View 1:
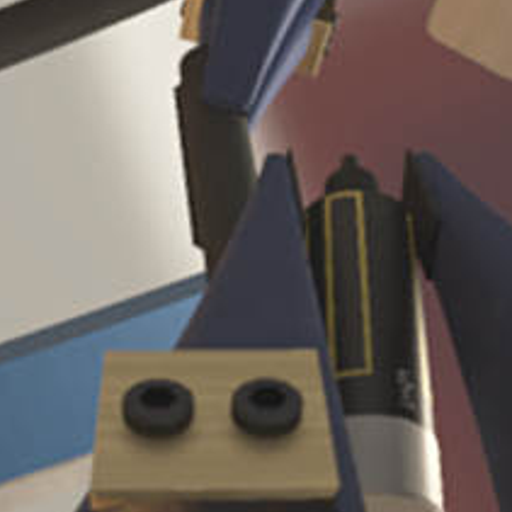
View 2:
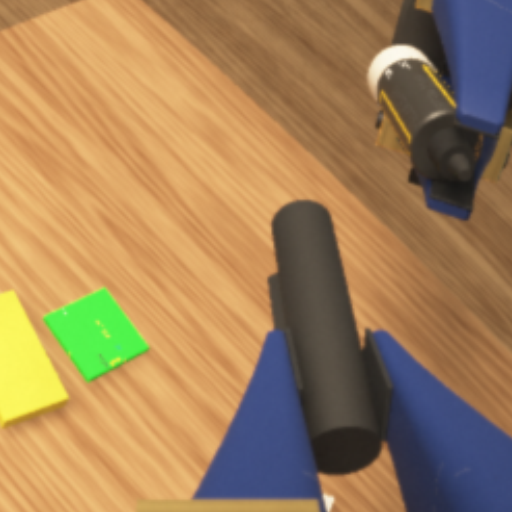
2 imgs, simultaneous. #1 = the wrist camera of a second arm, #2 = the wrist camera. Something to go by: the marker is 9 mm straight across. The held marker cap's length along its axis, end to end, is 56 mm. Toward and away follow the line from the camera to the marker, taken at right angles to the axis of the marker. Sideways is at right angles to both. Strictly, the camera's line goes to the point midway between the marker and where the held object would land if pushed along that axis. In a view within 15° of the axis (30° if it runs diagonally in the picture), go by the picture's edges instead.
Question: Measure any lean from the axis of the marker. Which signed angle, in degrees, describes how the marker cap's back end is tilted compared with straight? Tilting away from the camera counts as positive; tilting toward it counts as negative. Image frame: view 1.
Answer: -3°
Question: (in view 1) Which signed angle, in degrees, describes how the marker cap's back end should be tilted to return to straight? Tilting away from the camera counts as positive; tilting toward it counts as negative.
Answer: +3°
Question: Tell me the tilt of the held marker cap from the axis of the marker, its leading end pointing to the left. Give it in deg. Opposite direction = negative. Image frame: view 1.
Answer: -9
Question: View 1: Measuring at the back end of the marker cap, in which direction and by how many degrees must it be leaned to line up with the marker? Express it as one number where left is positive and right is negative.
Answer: -9°
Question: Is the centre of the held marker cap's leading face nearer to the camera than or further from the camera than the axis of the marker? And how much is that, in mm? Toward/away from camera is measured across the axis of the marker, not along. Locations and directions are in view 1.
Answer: further, 30 mm
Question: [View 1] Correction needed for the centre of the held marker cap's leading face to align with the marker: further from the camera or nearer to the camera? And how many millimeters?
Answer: nearer, 30 mm
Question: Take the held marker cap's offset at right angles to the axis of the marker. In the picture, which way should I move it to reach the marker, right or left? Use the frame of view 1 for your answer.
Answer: right
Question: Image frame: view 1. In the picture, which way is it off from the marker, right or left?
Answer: left
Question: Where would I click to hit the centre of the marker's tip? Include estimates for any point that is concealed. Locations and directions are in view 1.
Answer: [350, 160]
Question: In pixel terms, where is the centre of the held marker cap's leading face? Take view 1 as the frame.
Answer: [241, 278]
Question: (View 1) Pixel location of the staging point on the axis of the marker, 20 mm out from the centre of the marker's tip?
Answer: [344, 77]
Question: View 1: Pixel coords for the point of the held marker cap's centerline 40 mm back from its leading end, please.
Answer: [215, 119]
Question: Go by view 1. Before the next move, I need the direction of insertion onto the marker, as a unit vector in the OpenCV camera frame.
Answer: [-0.07, 0.64, -0.76]
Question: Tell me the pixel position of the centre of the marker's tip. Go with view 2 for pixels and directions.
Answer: [465, 175]
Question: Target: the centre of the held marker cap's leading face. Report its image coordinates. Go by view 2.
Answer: [301, 223]
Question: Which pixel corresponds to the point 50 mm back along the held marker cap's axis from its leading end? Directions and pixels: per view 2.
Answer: [337, 419]
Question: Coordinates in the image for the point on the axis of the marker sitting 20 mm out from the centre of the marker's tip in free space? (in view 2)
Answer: [495, 222]
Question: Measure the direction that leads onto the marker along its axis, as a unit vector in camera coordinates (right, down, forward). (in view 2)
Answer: [0.03, -0.53, 0.85]
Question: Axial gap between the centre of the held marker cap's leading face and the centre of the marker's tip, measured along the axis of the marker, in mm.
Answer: 2 mm
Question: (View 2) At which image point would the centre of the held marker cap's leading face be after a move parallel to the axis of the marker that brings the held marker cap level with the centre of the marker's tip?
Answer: [300, 218]
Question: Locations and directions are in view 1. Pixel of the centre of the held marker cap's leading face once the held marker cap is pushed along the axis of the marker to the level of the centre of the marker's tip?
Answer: [241, 288]
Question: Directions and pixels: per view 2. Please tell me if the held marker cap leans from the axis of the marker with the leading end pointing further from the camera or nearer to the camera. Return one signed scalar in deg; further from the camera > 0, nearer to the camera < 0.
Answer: -9
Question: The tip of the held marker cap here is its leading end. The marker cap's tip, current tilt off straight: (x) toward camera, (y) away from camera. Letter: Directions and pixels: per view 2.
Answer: x
